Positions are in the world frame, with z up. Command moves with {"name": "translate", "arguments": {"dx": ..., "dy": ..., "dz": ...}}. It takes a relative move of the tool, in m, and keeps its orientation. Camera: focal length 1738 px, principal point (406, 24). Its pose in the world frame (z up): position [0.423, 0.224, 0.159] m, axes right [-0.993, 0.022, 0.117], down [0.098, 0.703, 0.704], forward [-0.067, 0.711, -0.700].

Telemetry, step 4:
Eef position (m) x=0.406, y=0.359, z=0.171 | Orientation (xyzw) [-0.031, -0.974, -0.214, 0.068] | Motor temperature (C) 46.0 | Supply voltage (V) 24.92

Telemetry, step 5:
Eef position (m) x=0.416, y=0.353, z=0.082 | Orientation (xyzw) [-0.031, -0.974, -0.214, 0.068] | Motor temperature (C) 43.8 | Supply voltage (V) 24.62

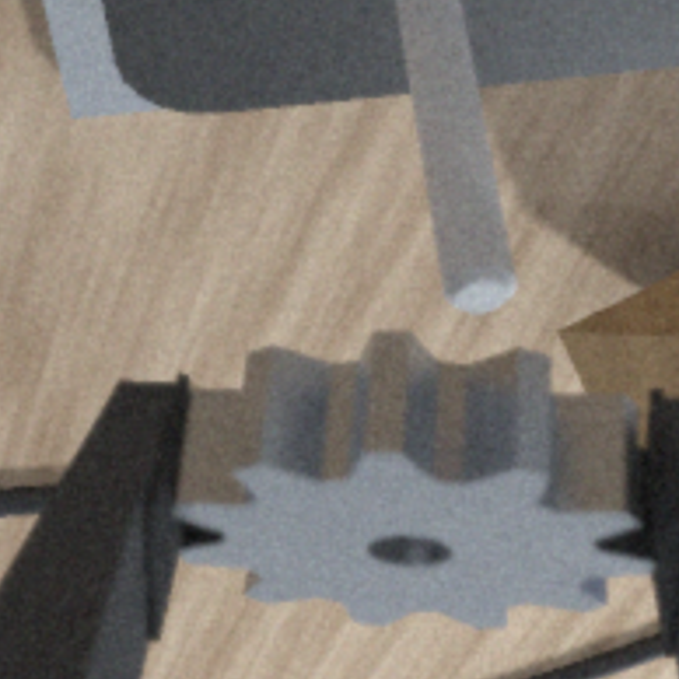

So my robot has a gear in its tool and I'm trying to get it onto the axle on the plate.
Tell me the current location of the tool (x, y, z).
x=0.416, y=0.353, z=0.082

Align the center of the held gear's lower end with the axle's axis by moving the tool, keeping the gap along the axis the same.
{"name": "translate", "arguments": {"dx": -0.007, "dy": 0.000, "dz": 0.000}}
